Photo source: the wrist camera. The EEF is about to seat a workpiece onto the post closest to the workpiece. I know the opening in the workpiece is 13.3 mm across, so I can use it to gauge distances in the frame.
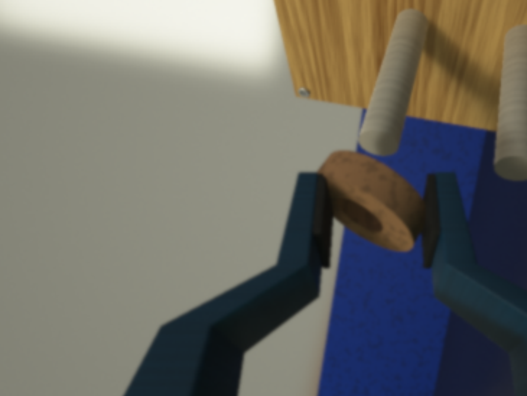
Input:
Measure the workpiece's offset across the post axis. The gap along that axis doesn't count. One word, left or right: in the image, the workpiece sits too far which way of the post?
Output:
right
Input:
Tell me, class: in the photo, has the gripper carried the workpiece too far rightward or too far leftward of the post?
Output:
It has carried it too far rightward.
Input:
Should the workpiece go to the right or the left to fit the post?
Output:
It should go to the left.
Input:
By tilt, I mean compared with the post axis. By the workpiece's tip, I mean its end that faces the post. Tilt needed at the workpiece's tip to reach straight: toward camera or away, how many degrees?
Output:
Away, 5°
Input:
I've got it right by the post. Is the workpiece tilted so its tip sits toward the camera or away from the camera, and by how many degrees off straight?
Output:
Tip toward the camera, 5°
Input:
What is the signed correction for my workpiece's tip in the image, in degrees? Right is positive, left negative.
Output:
-17°
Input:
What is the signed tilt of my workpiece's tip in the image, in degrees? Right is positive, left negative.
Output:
17°
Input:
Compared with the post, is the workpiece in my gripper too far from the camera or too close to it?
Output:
It's too close to the camera.
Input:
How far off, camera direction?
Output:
8 mm too close to the camera.
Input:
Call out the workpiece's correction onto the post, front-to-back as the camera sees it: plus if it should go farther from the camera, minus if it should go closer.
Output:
+8 mm
